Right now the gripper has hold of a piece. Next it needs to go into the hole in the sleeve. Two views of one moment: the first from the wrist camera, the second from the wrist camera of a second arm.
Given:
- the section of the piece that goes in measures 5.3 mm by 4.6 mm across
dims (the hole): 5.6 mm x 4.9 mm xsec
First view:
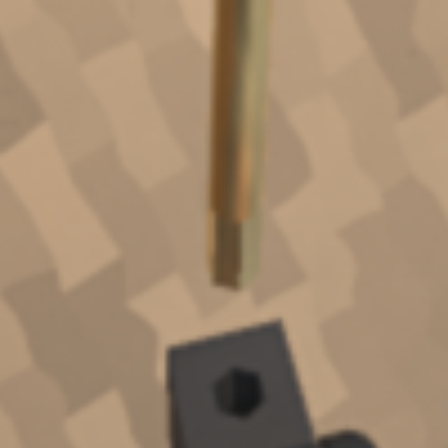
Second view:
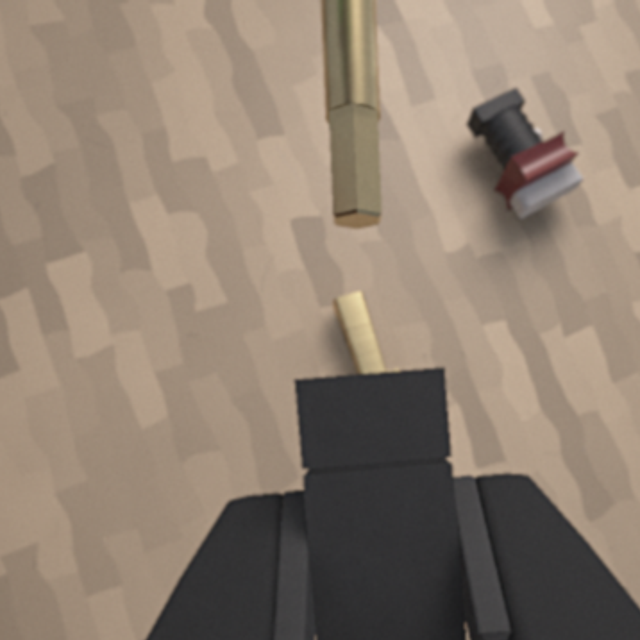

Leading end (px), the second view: [357, 221]
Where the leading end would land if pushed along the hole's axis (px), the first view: [233, 369]
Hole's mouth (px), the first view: [239, 392]
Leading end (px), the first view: [232, 269]
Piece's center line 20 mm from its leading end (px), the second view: [348, 14]
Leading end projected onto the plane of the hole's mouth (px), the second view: [370, 379]
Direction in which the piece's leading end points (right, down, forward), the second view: [0.04, 1.00, 0.00]
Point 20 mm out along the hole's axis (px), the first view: [237, 258]
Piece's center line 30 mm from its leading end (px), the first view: [241, 38]

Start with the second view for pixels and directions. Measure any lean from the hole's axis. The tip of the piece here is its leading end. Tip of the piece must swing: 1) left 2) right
2

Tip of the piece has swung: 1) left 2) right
1
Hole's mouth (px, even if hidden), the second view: [370, 377]

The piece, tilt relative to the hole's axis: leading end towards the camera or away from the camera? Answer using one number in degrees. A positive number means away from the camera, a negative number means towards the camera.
-0.7

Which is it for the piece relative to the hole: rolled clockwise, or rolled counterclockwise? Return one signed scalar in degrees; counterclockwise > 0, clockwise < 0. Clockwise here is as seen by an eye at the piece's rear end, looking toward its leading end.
2.3

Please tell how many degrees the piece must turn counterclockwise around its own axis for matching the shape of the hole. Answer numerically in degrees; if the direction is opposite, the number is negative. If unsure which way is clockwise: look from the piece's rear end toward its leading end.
-2.3

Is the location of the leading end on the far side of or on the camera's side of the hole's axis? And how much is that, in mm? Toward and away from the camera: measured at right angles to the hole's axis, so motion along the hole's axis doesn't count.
Far side, 2.4 mm

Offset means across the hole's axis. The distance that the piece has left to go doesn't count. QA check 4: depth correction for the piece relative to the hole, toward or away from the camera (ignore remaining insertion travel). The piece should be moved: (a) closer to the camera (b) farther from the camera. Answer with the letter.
a
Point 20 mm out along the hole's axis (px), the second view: [351, 161]
